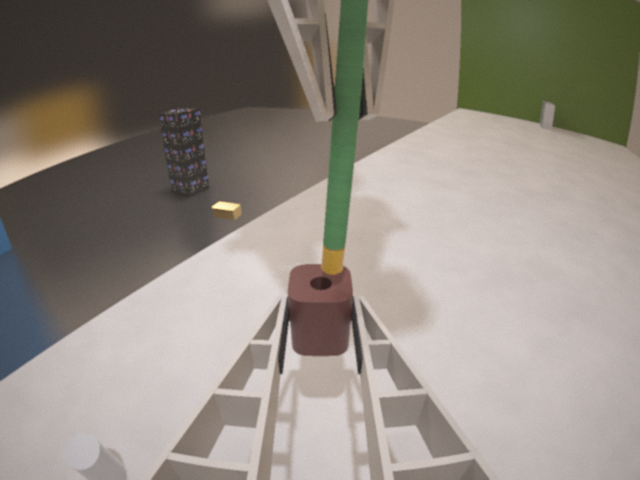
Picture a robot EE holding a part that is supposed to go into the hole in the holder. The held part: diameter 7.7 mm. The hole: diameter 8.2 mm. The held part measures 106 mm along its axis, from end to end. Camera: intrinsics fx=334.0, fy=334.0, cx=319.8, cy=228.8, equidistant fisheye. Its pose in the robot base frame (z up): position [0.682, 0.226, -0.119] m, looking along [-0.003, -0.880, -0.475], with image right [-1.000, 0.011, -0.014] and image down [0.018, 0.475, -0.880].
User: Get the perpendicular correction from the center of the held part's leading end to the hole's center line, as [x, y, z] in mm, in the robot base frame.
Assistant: [3.8, 0.8, 0.1]
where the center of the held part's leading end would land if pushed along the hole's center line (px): (331, 281)
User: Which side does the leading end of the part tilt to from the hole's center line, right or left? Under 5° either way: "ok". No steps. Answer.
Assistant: ok
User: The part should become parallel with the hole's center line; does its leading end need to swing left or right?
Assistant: right
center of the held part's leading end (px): (331, 270)
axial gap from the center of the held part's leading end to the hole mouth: 5.3 mm
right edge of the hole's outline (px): (332, 283)
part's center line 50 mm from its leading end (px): (344, 128)
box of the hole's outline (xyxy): [309, 276, 332, 290]
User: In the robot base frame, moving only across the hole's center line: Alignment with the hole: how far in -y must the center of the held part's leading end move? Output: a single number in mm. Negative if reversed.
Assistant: -0.8
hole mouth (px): (321, 283)
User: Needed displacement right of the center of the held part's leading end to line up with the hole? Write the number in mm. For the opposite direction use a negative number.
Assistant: -3.8
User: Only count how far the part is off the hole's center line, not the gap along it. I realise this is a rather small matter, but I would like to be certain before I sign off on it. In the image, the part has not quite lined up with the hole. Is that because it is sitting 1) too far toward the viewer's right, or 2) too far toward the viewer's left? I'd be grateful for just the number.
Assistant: 1
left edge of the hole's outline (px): (309, 283)
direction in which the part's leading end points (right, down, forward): [-0.06, 0.89, 0.46]
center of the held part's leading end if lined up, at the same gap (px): (321, 271)
